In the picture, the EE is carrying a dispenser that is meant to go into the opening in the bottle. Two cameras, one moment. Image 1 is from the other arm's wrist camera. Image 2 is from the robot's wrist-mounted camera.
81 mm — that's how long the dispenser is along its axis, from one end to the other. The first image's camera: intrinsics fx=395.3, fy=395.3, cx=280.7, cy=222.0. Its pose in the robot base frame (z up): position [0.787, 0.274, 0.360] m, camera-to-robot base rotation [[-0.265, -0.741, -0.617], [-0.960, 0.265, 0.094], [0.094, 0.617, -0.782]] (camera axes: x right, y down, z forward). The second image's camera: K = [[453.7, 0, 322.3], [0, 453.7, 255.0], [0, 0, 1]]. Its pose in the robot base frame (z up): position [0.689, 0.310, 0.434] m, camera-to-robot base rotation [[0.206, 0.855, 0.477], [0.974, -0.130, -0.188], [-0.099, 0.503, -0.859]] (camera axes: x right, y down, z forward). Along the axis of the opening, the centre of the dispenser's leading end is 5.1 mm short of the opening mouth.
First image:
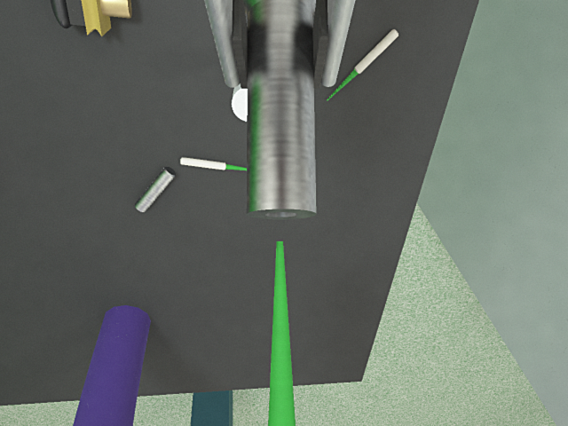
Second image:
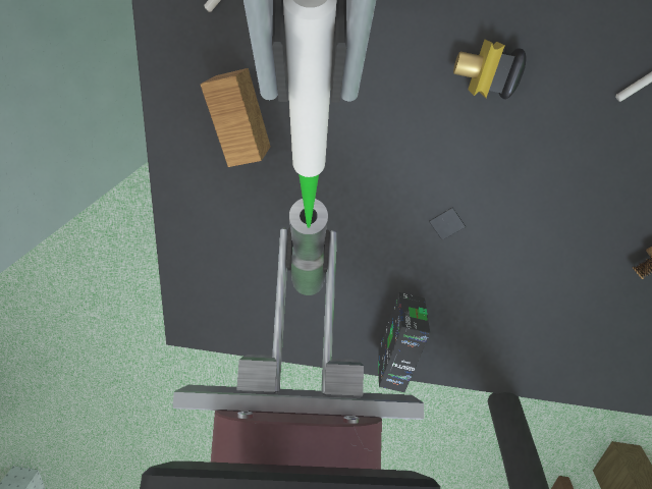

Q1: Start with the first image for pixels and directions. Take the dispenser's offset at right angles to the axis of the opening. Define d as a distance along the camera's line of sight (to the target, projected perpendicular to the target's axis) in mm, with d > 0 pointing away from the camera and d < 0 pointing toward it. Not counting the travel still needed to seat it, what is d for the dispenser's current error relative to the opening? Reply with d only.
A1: -5.1
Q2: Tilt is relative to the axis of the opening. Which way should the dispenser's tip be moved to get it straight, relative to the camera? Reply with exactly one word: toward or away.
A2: away
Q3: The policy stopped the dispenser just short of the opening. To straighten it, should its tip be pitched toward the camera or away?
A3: Its tip should be pitched away from the camera.
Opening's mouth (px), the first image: (281, 214)
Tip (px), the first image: (279, 241)
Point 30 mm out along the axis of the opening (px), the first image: (282, 393)
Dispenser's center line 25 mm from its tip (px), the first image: (281, 398)
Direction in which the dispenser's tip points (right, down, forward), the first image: [-0.01, -1.00, 0.04]
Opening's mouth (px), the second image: (308, 215)
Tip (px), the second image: (308, 226)
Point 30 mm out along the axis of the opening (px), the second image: (308, 177)
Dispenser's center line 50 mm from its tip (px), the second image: (309, 129)
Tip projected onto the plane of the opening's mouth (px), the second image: (308, 231)
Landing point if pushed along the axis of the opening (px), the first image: (279, 210)
